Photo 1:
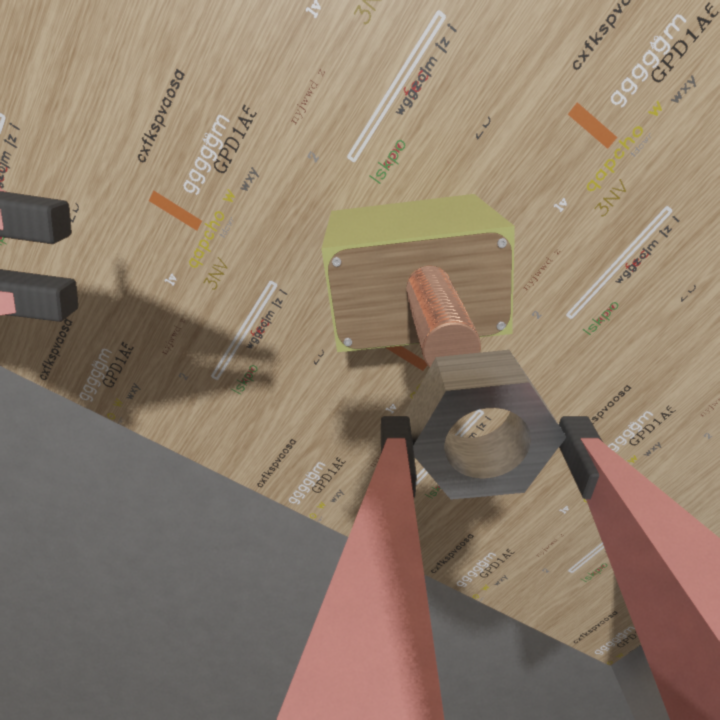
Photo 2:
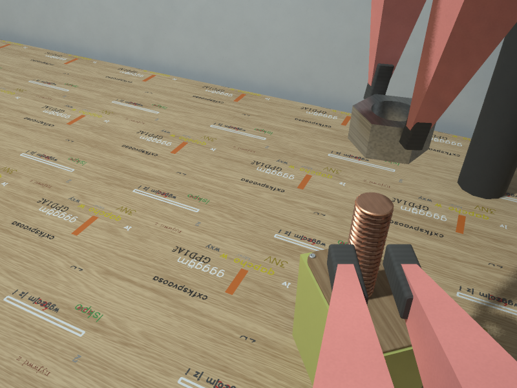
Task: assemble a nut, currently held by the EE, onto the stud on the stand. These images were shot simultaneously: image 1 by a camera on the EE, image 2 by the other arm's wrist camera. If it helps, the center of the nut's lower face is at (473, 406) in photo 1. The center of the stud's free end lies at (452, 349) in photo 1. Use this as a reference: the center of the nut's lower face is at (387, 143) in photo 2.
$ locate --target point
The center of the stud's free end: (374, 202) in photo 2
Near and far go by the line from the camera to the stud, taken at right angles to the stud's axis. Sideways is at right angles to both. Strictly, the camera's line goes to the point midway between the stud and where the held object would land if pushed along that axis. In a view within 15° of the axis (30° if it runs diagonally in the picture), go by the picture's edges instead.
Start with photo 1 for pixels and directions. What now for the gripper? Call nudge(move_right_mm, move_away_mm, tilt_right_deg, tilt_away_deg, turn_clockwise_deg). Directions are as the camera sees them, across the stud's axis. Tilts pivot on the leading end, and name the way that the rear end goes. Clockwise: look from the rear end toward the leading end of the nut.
nudge(0.0, -0.1, 0, 0, 0)
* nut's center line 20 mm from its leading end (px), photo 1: (487, 443)
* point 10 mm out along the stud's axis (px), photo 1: (456, 361)
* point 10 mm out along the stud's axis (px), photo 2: (377, 189)
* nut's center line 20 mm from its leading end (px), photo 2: (394, 111)
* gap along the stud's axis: 41 mm
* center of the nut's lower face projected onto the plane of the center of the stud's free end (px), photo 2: (374, 202)
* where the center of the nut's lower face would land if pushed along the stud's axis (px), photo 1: (452, 350)
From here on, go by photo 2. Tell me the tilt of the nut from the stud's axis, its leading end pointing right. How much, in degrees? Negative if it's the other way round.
0
